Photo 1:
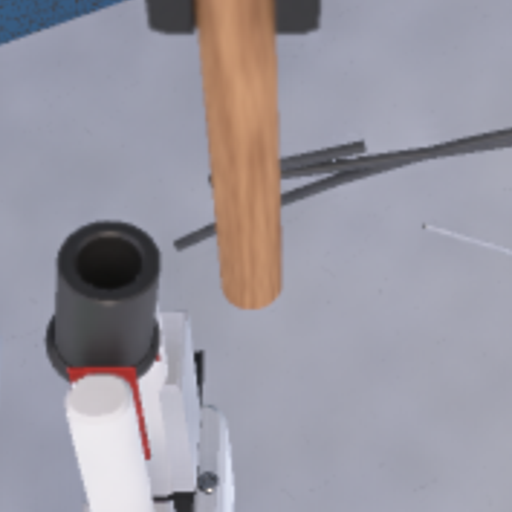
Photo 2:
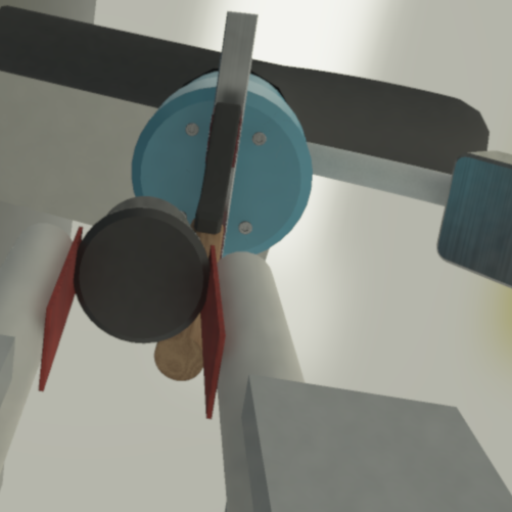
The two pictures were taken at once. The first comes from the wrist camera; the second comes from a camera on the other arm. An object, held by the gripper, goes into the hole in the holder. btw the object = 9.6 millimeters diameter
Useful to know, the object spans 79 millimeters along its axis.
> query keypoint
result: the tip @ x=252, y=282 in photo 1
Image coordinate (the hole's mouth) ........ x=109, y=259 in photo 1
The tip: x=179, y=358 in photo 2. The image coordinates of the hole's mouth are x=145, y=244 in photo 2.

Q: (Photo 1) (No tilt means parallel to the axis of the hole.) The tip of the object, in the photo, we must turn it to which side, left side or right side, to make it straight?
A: left

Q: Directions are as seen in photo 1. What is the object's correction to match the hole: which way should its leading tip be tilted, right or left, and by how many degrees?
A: Left, 8 degrees

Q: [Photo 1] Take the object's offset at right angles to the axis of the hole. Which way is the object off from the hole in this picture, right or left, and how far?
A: Right, 23 mm

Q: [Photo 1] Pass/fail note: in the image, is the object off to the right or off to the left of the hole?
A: Off to the right

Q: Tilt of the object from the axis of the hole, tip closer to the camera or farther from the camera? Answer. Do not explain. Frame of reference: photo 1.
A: farther

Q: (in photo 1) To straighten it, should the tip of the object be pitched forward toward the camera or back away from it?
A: The tip should be pitched forward toward the camera.

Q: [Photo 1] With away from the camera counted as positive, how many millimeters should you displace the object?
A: 8 mm

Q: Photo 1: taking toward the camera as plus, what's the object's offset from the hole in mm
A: +8 mm
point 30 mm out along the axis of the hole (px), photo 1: x=119, y=135
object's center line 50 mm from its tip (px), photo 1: x=239, y=74
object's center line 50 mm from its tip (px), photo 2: x=199, y=264
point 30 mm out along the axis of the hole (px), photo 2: x=148, y=215
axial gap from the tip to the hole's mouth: 9 mm
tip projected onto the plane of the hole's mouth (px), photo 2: x=180, y=377
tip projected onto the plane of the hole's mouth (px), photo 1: x=245, y=318

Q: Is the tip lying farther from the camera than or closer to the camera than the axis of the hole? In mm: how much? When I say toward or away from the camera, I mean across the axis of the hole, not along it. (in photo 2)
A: farther, 24 mm

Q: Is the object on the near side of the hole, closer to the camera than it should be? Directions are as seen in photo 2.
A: No

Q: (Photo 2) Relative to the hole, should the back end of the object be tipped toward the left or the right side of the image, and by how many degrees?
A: Toward the left side, 7 degrees

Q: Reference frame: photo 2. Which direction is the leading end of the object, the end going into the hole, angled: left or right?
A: left
